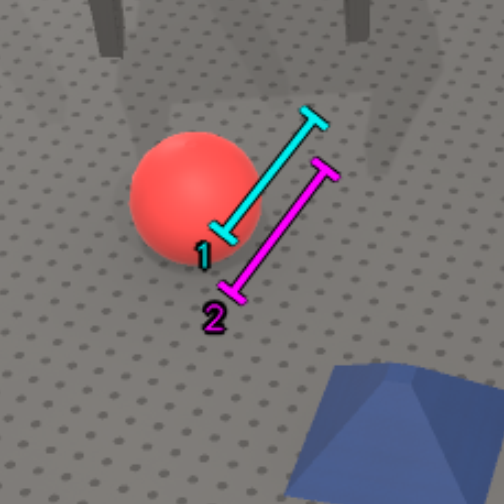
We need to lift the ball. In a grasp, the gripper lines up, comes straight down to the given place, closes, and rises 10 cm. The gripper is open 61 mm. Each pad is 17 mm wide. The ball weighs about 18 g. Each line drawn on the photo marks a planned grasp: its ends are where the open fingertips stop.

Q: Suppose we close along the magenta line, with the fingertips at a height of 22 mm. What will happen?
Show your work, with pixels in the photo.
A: Open fingertips: (232, 292) and (325, 169)
Way in: clear.
Between the pads: nothing. They close 4 mm to the side of it.
Answer: The fingers miss it, and close on air.
